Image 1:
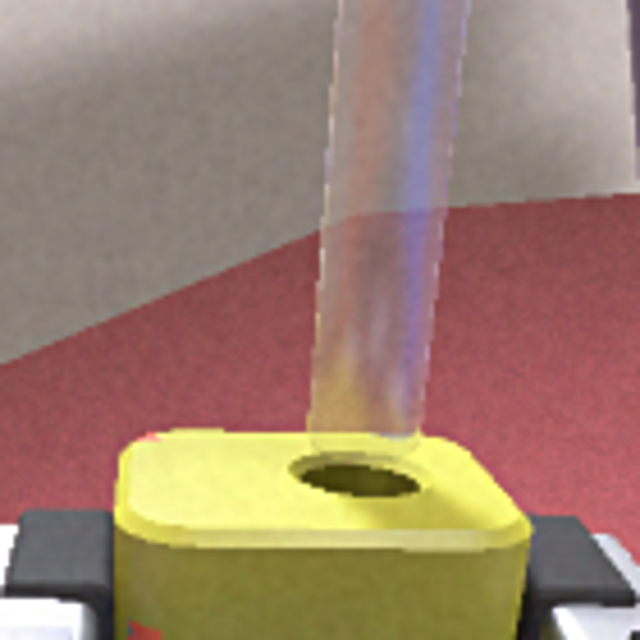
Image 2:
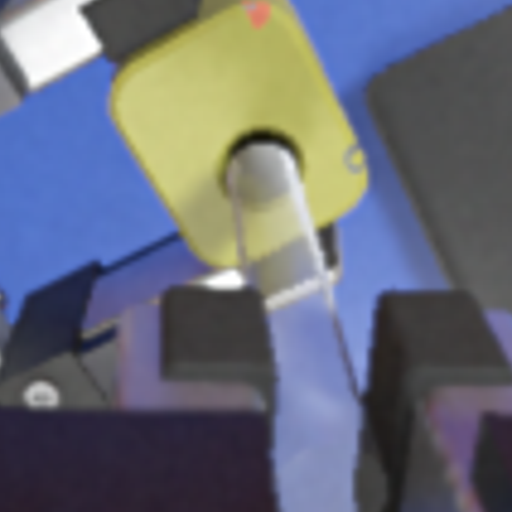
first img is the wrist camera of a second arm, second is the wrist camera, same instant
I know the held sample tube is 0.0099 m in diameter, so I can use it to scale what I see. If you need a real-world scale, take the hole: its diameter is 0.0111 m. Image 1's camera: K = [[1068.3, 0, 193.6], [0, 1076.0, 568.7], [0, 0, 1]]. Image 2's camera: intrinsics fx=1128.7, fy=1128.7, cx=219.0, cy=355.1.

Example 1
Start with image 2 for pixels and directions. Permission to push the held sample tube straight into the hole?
Yes. It's lined up and straight, so slide it straight in.
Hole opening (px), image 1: [360, 472]
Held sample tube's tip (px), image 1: [362, 448]
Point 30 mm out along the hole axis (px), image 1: [393, 111]
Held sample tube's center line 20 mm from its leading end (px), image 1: [383, 213]
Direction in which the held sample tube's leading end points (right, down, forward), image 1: [-0.03, 0.92, 0.40]
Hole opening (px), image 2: [260, 169]
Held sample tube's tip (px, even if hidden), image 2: [261, 175]
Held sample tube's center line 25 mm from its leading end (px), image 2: [276, 246]
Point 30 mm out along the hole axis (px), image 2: [278, 255]
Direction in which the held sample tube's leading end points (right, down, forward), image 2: [-0.04, -0.49, 0.87]
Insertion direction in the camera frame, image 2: [-0.04, -0.49, 0.87]
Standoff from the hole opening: 2 mm
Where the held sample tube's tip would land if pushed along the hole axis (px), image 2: [260, 169]
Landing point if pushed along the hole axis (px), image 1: [360, 472]
